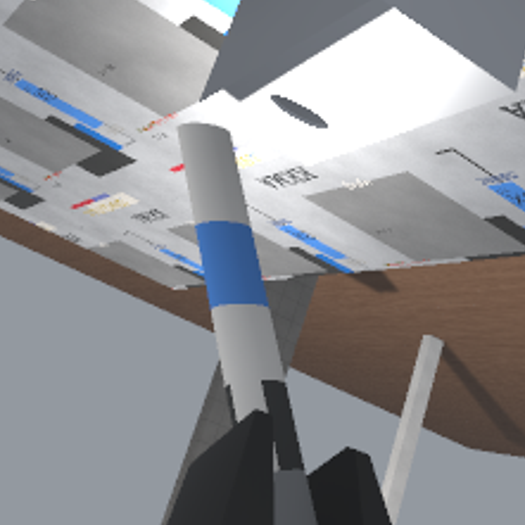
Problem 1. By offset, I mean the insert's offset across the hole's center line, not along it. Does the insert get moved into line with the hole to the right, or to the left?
right

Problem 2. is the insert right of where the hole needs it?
no

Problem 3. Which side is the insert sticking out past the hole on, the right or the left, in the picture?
left

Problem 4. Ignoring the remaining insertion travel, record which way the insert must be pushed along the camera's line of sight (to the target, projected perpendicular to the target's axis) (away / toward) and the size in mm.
Toward, 7.9 mm

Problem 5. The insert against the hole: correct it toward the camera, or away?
toward the camera

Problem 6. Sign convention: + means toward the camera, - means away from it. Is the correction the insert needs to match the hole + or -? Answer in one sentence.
The correction is +.

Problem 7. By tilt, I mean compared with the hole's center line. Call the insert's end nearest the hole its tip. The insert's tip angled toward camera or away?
away

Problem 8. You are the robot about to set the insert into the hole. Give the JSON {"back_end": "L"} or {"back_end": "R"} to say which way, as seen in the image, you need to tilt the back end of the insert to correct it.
{"back_end": "L"}
